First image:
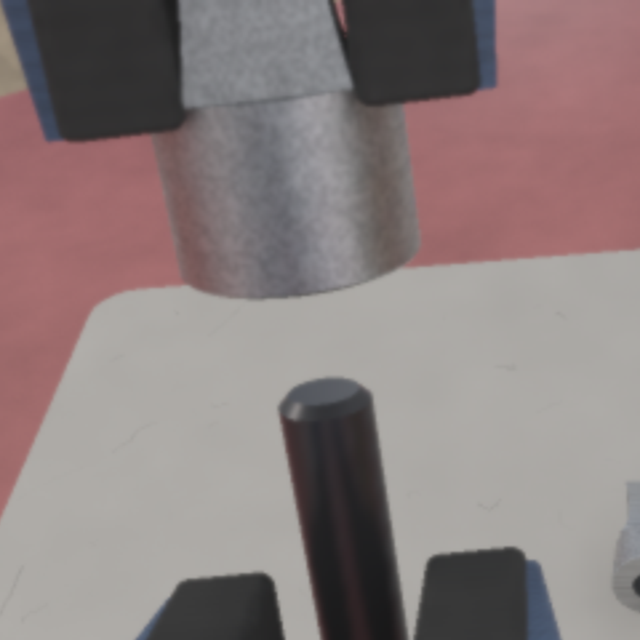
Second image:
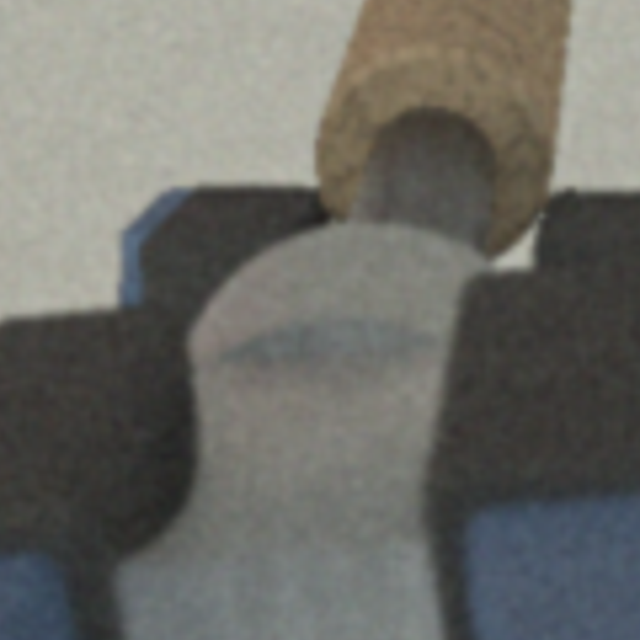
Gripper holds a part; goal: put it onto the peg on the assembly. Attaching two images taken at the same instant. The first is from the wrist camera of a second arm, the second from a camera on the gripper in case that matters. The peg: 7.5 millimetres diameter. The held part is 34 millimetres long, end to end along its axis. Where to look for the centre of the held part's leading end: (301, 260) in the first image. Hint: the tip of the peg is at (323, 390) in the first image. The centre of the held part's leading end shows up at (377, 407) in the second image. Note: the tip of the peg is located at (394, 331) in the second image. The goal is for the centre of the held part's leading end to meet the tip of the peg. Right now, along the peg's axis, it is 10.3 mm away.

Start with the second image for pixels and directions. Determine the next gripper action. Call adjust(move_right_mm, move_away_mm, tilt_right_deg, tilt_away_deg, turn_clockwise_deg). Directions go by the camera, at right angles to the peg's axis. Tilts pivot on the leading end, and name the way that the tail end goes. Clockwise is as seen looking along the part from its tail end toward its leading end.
adjust(0.0, 0.0, 0, 0, 0)
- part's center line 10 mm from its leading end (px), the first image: (278, 121)
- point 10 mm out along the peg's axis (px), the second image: (377, 404)
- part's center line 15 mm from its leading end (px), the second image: (347, 536)
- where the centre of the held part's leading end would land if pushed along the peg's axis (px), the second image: (394, 331)
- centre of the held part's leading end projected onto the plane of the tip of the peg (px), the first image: (323, 390)
